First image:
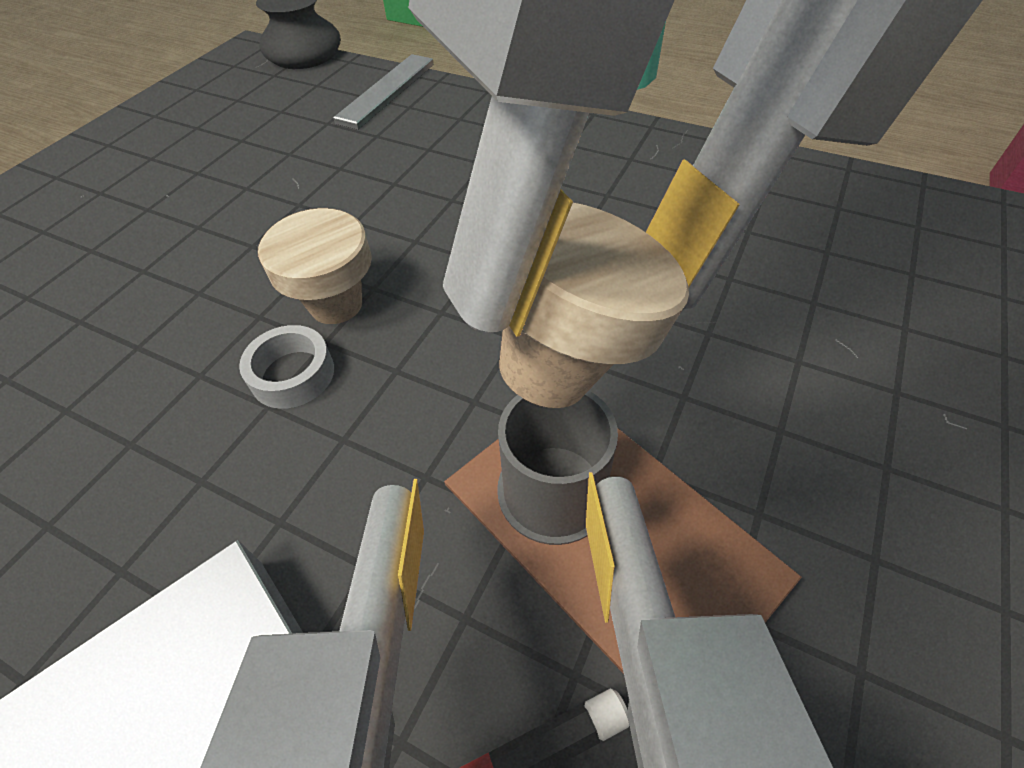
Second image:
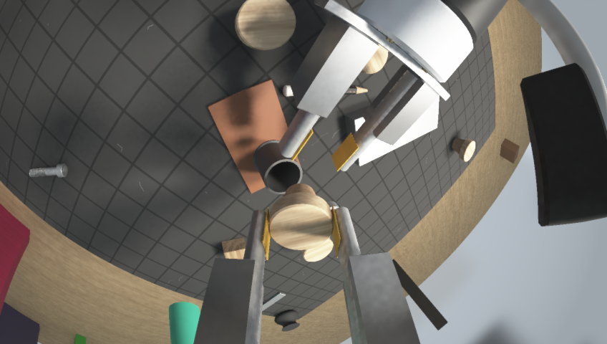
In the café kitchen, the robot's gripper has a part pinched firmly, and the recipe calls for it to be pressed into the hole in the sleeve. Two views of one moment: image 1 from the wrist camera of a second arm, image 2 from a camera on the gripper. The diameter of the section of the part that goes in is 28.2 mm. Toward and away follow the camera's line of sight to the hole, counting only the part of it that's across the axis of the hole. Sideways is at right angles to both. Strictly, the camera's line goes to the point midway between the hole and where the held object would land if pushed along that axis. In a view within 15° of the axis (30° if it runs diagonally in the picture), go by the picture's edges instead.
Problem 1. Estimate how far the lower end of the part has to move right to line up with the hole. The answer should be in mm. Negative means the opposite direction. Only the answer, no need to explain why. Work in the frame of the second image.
-3
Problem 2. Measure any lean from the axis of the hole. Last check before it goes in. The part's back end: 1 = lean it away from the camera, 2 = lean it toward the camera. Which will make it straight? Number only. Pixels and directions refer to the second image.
1
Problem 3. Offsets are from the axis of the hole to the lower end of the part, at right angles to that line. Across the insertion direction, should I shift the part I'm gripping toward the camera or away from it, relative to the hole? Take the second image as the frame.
I should shift it toward the camera.
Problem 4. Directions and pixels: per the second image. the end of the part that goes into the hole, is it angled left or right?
right
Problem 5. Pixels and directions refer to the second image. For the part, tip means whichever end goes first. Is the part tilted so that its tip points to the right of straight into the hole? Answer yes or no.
yes
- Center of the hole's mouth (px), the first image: x=557, y=429
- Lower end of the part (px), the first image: x=542, y=374
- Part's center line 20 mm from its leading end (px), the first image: x=572, y=308
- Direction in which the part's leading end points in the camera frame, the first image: [-0.29, 0.69, 0.67]
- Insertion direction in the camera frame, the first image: [0.03, 0.60, 0.80]
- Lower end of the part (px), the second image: x=299, y=195
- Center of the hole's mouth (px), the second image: x=283, y=177
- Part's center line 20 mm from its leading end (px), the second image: x=300, y=214
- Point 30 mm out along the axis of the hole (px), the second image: x=297, y=199
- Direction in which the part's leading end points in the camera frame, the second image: [-0.03, -0.51, 0.86]
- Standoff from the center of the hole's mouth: 25 mm
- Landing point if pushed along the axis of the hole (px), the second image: x=288, y=178
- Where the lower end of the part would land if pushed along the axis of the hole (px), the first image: x=541, y=430
